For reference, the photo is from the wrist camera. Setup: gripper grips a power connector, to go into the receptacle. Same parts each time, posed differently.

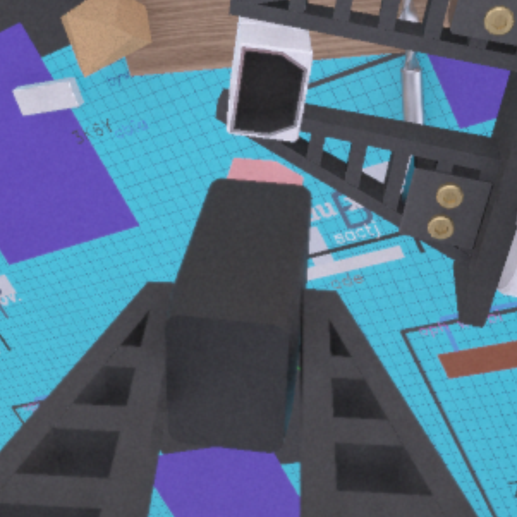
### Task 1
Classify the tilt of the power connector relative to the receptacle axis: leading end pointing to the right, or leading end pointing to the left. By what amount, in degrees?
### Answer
Right, 8 degrees
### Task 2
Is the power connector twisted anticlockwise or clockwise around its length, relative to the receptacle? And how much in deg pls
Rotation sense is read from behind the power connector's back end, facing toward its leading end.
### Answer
Anticlockwise, 7 degrees
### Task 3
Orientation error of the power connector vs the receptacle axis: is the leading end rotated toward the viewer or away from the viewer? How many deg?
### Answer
Away, 1 degree
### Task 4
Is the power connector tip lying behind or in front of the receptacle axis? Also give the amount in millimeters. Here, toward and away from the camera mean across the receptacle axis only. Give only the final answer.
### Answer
Behind, 6.9 mm
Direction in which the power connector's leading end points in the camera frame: [0.12, -0.41, 0.90]

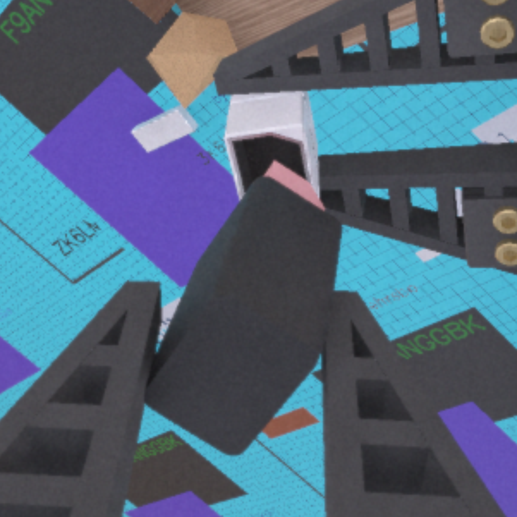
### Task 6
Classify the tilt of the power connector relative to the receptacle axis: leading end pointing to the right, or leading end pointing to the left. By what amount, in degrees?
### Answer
Right, 7 degrees
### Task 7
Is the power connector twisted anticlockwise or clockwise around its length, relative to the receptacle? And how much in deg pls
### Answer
Clockwise, 42 degrees
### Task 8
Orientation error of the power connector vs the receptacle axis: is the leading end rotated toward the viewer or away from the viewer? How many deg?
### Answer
Away, 9 degrees
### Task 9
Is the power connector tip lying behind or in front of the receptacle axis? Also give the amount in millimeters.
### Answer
In front, 1.2 mm
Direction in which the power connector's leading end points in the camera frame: [0.15, -0.34, 0.93]

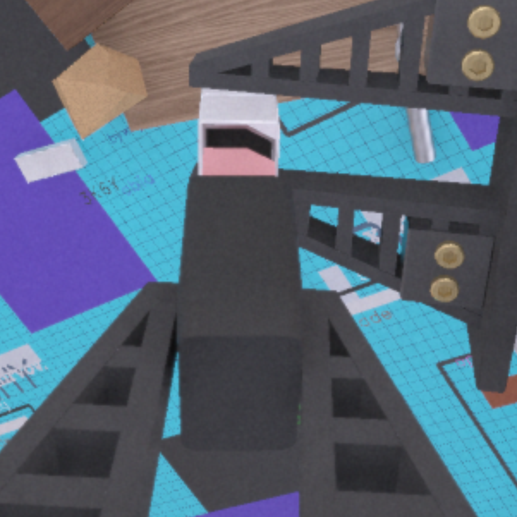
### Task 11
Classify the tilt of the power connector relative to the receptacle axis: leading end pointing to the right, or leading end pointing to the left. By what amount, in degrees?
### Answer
0 degrees
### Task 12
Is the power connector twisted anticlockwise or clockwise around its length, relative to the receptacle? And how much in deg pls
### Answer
0 degrees
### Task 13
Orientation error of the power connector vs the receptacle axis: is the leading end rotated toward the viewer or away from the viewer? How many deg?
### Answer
Toward, 7 degrees
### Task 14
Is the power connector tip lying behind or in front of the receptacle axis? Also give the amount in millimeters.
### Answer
In front, 2.9 mm
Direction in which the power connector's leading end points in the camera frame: [-0.03, -0.50, 0.86]

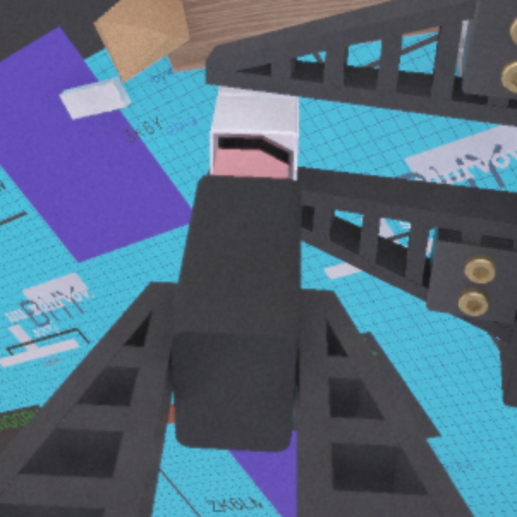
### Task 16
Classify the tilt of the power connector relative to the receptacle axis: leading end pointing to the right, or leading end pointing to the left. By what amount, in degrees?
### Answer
0 degrees
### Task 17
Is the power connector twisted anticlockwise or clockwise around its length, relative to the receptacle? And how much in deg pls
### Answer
0 degrees
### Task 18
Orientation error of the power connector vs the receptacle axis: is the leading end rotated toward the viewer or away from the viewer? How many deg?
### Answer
0 degrees
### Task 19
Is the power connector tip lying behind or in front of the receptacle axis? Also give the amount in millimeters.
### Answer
0.0 mm
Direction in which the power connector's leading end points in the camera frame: [0.04, -0.49, 0.87]

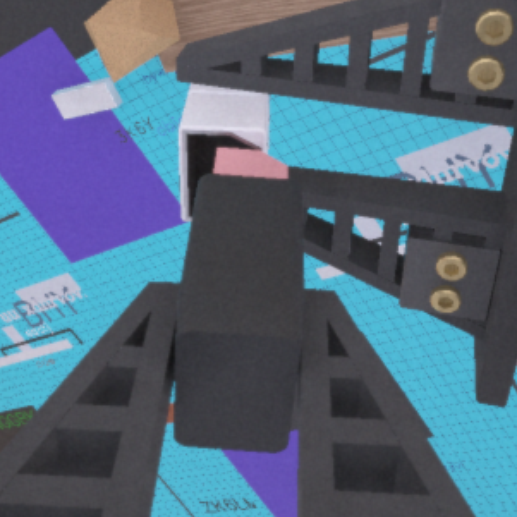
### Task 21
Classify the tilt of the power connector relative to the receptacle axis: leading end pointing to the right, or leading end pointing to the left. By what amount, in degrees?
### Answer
Left, 1 degree
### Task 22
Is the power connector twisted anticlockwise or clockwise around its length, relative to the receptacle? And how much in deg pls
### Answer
Clockwise, 3 degrees
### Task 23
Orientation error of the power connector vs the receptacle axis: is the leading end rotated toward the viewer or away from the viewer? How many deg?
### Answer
0 degrees
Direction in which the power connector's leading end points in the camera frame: [0.03, -0.49, 0.87]

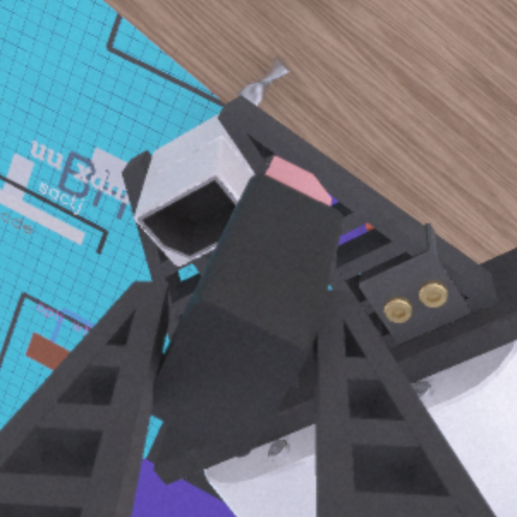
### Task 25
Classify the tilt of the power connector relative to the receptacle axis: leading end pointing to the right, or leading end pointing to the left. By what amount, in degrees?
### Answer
Right, 10 degrees
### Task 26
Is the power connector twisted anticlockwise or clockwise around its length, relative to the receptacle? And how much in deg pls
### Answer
Anticlockwise, 33 degrees
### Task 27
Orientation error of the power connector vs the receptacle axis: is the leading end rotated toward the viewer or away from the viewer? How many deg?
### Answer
Away, 5 degrees
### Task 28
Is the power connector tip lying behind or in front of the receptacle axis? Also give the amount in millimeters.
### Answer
In front, 13.7 mm
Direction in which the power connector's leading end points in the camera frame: [0.21, -0.38, 0.90]

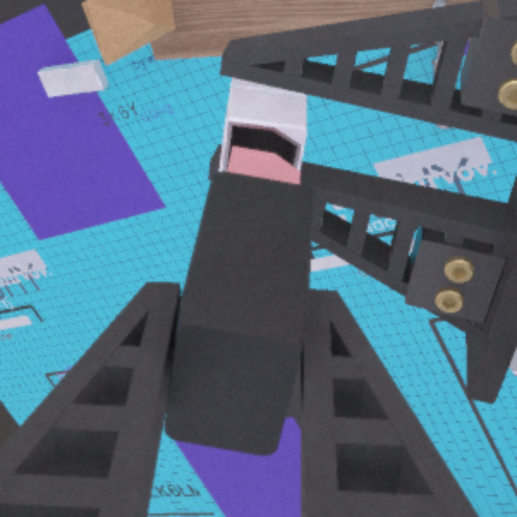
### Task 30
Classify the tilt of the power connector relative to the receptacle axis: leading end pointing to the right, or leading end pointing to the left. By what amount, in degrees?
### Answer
Right, 2 degrees
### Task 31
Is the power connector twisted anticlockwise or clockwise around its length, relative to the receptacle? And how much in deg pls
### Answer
Clockwise, 2 degrees
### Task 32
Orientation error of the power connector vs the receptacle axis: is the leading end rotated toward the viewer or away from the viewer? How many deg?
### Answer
0 degrees
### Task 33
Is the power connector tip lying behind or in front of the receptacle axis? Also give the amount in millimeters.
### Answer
In front, 3.0 mm
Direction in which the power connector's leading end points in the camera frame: [0.08, -0.48, 0.87]

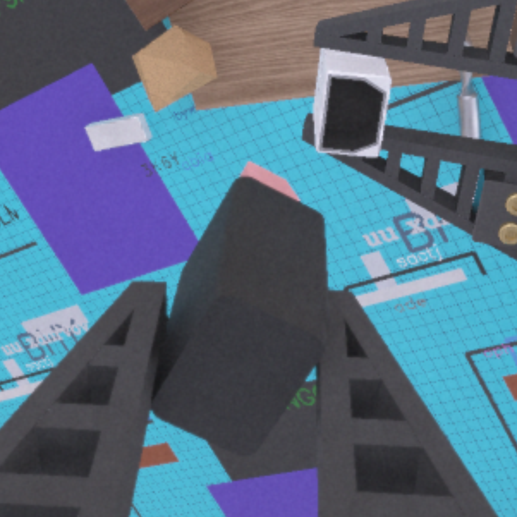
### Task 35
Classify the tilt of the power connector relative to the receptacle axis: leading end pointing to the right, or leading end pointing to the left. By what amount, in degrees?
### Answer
Right, 1 degree
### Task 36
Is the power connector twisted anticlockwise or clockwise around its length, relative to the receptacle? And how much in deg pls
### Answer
Clockwise, 23 degrees
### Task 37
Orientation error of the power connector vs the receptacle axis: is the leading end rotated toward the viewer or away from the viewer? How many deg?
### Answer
Away, 3 degrees
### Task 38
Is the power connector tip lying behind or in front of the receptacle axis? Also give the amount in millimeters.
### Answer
In front, 2.9 mm
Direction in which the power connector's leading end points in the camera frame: [0.05, -0.34, 0.94]
